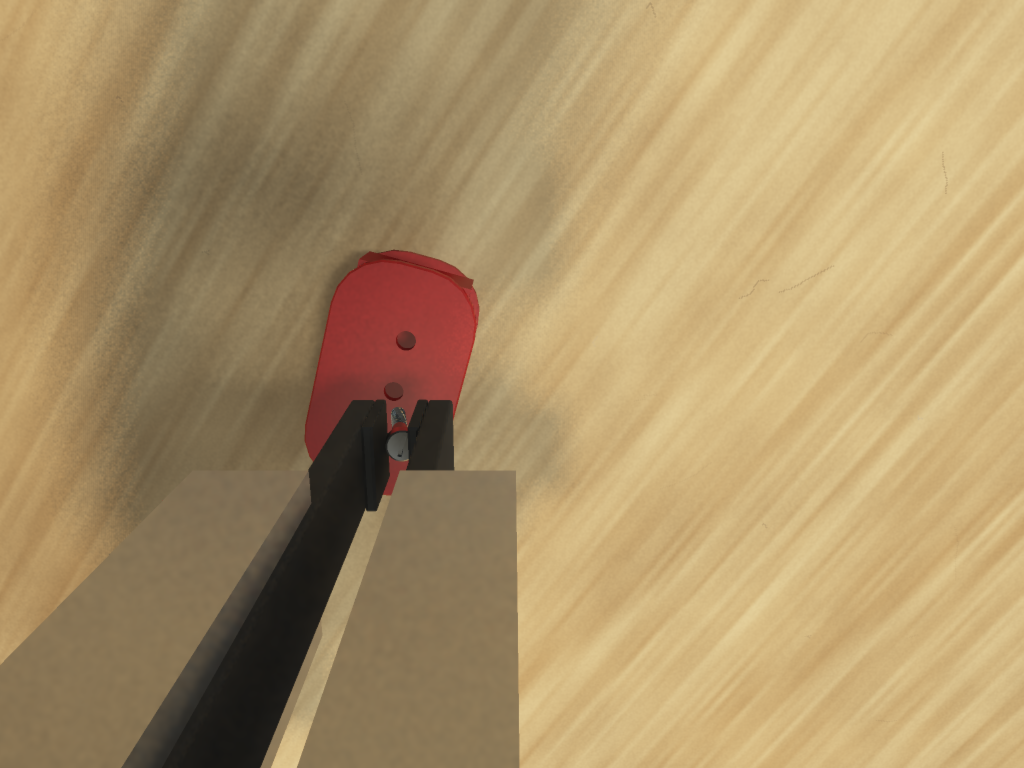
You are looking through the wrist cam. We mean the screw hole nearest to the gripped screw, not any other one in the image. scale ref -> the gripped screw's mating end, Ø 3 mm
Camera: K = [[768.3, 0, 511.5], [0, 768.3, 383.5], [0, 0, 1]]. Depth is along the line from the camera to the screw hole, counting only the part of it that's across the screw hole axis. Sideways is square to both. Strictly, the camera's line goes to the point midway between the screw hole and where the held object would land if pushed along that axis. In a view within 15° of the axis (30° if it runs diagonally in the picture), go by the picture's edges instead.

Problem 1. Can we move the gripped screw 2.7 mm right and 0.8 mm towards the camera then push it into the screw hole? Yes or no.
No. That move goes the wrong way. Tilt the gripped screw's back end 7° left and 9° away from the camera, pivoting on its tip. Shift the gripped screw 2.7 mm left and 0.8 mm towards the camera. Then push it straight in.
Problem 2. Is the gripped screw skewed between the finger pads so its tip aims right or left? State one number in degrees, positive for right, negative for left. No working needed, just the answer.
-10
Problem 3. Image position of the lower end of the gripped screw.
(398, 413)
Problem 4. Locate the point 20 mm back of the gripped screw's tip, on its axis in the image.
(401, 440)
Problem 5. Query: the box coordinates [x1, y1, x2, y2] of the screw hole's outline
[383, 382, 403, 400]
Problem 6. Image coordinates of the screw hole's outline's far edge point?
(389, 400)
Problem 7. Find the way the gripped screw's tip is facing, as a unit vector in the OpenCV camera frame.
[-0.17, -0.20, 0.96]
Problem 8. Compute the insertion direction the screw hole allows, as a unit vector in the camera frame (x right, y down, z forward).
[0.00, -0.29, 0.96]
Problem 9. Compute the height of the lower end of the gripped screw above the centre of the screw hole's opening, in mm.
8.8 mm
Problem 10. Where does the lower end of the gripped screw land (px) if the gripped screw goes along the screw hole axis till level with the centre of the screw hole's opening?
(403, 400)
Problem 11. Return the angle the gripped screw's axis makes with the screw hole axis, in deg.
11°
